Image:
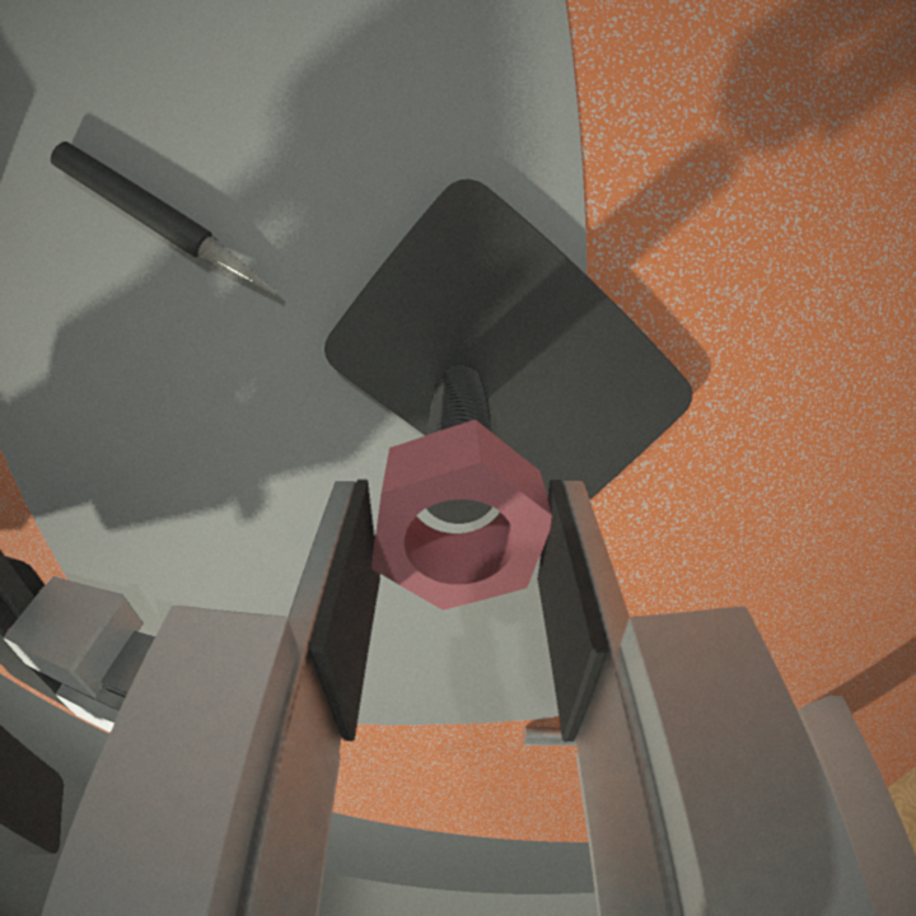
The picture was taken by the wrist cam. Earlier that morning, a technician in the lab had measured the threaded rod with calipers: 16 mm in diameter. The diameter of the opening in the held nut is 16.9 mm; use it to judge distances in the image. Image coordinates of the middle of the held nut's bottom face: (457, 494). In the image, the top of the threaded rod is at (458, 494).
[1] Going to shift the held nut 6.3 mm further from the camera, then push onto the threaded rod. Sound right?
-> No. Tilt the held nut's tail end 2.3 degrees to the left, pivoting on its leading end. Then make that move, and push it straight on.
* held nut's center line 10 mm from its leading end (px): (459, 530)
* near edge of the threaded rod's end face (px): (459, 462)
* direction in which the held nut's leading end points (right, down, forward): [-0.03, -0.50, 0.87]
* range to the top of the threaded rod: 9.9 cm
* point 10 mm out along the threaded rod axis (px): (457, 524)
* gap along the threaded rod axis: 9.7 mm
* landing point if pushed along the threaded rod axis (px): (458, 466)
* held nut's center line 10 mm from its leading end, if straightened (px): (456, 529)
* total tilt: 2.4 degrees
